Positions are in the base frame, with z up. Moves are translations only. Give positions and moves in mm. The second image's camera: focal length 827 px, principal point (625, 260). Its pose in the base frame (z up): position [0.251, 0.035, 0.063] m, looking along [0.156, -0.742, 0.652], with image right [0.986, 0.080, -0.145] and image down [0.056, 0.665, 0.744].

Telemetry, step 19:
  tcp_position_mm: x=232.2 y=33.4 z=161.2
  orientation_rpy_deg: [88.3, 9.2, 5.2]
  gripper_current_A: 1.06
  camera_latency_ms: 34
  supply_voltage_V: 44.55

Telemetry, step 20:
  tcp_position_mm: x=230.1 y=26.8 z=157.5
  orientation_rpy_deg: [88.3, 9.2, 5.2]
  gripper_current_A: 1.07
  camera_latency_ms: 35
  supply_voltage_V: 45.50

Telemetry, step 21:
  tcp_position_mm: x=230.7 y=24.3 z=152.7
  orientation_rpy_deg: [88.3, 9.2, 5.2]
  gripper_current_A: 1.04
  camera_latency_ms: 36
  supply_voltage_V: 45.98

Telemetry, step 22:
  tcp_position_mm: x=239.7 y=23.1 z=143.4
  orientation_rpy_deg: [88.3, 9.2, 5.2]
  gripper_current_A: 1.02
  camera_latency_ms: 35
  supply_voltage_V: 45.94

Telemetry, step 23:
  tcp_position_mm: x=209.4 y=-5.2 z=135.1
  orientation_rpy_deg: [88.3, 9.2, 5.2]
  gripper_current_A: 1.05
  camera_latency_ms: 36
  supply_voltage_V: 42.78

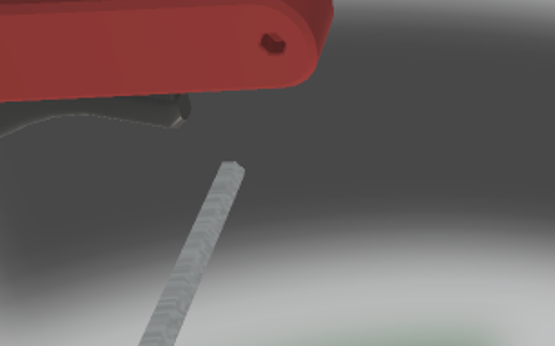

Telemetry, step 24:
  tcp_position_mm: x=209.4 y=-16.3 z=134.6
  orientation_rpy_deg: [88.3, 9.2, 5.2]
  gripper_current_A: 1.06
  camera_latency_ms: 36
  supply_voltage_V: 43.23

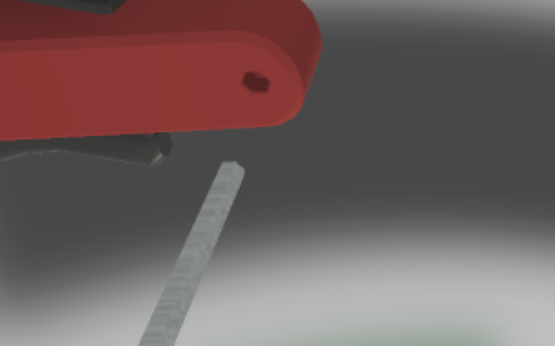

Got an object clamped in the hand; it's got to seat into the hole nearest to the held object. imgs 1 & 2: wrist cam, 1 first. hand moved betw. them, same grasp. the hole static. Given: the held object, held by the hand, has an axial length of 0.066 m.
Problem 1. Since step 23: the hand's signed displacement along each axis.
x=0.0 y=-11.1 z=-0.5
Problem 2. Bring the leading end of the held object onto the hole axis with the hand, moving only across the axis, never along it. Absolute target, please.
x=208.4 y=-16.2 z=132.4
